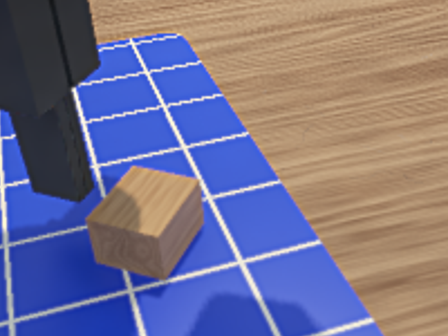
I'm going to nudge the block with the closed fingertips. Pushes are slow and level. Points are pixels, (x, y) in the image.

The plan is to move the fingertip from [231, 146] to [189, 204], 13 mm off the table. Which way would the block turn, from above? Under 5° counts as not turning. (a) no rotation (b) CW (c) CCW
b
